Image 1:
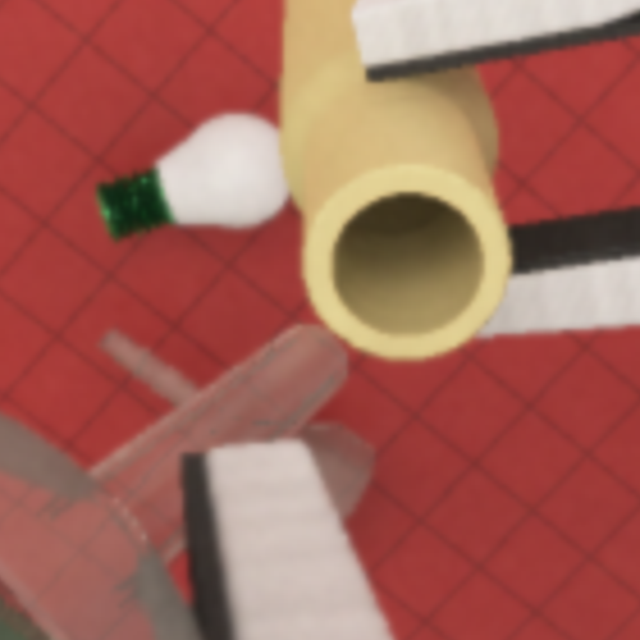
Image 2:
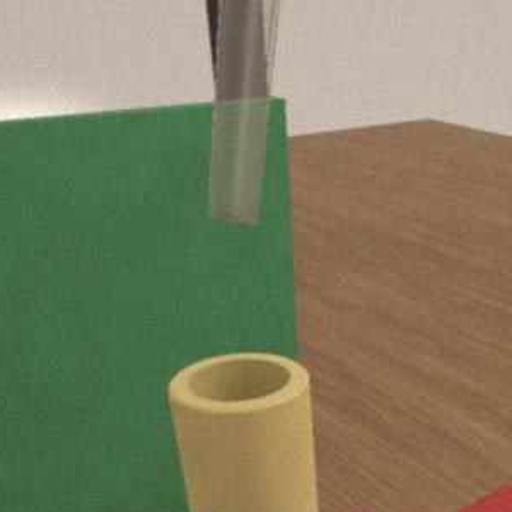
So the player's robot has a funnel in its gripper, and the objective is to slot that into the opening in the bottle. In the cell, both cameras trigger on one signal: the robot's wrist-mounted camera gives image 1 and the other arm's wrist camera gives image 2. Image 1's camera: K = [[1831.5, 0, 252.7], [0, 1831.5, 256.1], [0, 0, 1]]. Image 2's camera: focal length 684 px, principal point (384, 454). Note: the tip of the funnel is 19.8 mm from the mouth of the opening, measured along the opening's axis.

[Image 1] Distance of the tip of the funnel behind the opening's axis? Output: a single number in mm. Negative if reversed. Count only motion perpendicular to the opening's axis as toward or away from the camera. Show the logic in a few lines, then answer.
Image 1: leading end at (311, 361), opening at (407, 265)
Image 2: leading end at (232, 221), opening at (239, 378)
Let g be the gap along the axis, d the offset away from image 1's camera, and s the offset to the right in image 1
s ≈ -9.4 mm
In image 1 it looks 6.9 mm out along the axis: 0.34 g + 0.94 d + 0.07 s = 6.9
In image 2 it looks 21.9 mm out along the axis: 0.91 g + 0.11 d - 0.39 s = 21.9
Solving: g = 19.9 mm, d = 0.8 mm
Answer: 0.8
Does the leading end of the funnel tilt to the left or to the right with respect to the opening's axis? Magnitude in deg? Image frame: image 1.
right, 19°
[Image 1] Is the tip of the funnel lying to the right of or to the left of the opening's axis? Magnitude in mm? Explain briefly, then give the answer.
Leading end at (311, 361), opening at (407, 265)
Gap along the axis ≈ 19.8 mm
Pushed straight in, it lands at (310, 281)
Its miss has a component of 98.2 px to the left
Scale that way ≈ 10.44 px/mm
Offset = 98.2 / 10.44 = 9.4 mm
Answer: left, 9.4 mm
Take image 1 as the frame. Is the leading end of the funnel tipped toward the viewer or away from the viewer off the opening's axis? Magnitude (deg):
away, 7°
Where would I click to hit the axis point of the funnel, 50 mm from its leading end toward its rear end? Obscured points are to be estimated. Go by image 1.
(42, 590)
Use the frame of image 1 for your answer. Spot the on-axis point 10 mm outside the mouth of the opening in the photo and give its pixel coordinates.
(413, 302)
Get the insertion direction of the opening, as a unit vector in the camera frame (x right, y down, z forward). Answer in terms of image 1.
[0.03, -0.34, 0.94]
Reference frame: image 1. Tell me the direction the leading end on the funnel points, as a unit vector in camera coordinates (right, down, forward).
[0.36, -0.23, 0.91]
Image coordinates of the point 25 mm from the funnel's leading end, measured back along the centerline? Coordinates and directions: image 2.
(248, 25)
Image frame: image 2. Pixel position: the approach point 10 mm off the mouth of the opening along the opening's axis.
(230, 311)
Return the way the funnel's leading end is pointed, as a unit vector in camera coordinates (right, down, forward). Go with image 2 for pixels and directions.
[-0.13, 0.97, 0.21]
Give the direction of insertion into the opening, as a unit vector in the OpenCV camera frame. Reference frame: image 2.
[0.00, 0.86, 0.51]
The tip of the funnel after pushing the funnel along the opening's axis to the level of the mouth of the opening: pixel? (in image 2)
(247, 353)
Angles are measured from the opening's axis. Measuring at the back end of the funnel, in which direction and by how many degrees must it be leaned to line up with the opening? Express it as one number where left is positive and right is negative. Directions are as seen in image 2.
+12°
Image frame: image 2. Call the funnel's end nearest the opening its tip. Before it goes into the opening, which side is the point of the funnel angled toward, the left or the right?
It's angled toward the left.
